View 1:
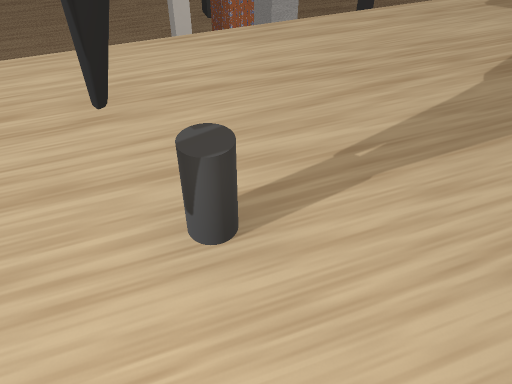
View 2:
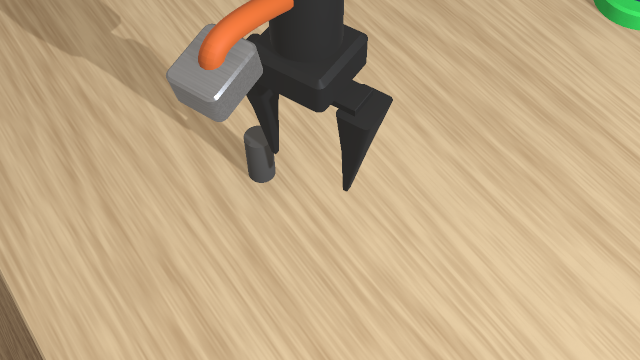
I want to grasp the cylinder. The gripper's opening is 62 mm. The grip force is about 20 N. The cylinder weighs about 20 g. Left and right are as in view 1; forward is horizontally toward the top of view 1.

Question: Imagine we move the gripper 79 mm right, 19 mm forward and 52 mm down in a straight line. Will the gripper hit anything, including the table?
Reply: Yes.
